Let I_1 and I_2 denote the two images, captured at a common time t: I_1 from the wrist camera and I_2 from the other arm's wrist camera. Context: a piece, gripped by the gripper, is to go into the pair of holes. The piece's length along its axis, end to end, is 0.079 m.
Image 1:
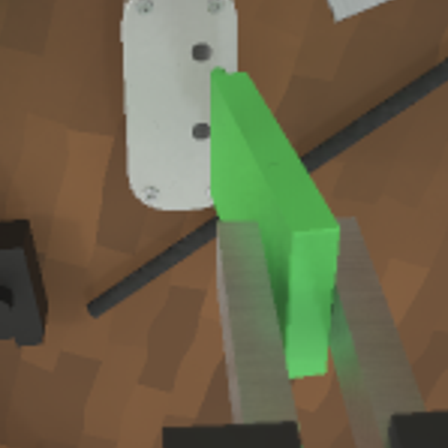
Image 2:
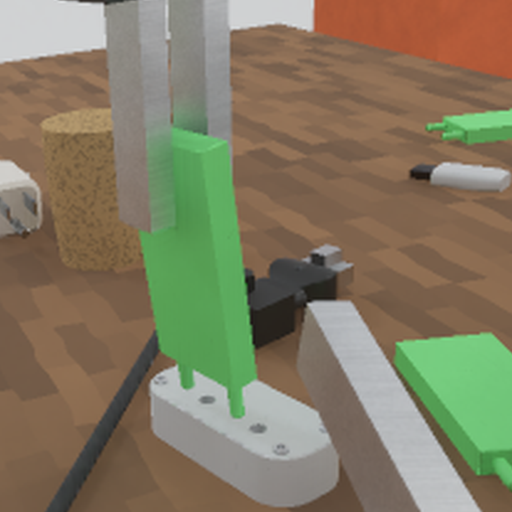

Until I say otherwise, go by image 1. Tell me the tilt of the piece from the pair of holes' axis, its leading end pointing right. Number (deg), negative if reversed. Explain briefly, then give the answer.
Leading end at [217, 114]
50 mm back along its center line: [268, 220]
If it were straight, that would be at [235, 223]
The difference has a component of 33.2 px right
At about 5.13 px/mm, that's 33.2 / 5.13 = 6.5 mm
Its rear end leans asin(6.5 / 50) = 7° that way, so its leading end points left
Answer: -7
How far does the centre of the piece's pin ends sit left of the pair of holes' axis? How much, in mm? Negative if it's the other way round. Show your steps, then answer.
Leading end at [217, 114], pair of holes at [201, 92]
Gap along the axis ≈ 3.9 mm
Pushed straight in, it lands at [216, 107]
Its miss has a component of 12.5 px right
Scale that way ≈ 4.07 px/mm
Offset = 12.5 / 4.07 = 3.1 mm
Answer: -3.1
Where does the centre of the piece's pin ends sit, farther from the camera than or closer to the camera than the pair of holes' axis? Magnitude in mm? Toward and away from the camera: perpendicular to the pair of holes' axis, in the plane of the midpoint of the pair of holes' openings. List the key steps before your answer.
Image 1: leading end at [217, 114], pair of holes at [201, 92]
Image 2: leading end at [212, 400], pair of holes at [232, 413]
Let g be the gap along the axis, d the offset away from image 1's camera, and s the offset to the right in image 1
s ≈ 3.1 mm
In image 1 it looks 5.6 mm out along the axis: 0.41 g + 0.91 d - 0.02 s = 5.6
In image 2 it looks 3.7 mm out along the axis: 0.86 g + 0.34 d - 0.38 s = 3.7
Solving: g = 3.9 mm, d = 4.5 mm
Answer: farther, 4.5 mm
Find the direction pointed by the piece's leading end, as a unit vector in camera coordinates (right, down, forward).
[-0.22, -0.53, 0.82]
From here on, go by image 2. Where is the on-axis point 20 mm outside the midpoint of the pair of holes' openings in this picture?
[230, 350]
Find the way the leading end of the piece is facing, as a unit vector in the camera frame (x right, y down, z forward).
[0.19, 0.85, 0.48]
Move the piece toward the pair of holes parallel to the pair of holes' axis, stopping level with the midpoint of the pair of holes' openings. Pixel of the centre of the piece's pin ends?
[212, 412]
